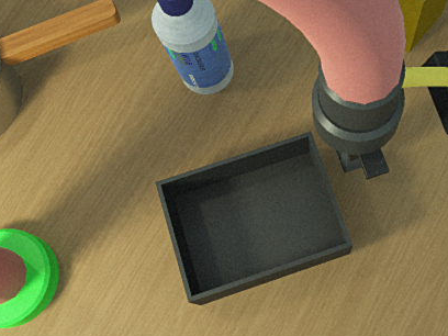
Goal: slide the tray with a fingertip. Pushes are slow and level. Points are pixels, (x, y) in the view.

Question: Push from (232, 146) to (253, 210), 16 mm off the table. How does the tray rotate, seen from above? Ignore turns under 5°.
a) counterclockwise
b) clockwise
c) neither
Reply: c
